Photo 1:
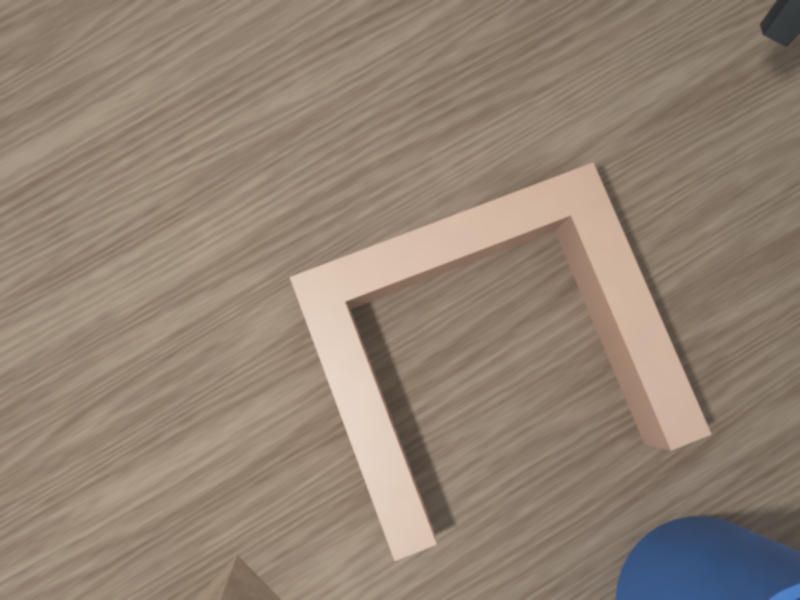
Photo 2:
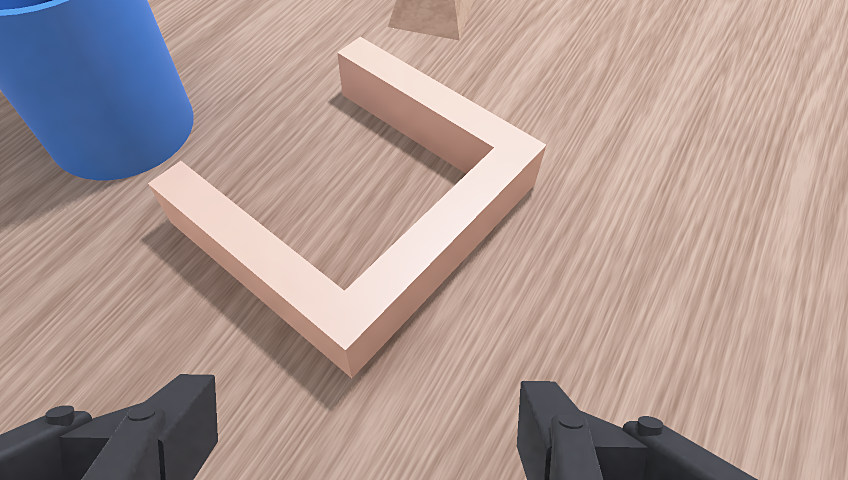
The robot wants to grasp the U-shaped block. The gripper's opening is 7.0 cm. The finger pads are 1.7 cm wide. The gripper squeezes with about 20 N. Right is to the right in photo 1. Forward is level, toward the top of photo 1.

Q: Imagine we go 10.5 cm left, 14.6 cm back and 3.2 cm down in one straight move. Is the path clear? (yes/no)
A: yes
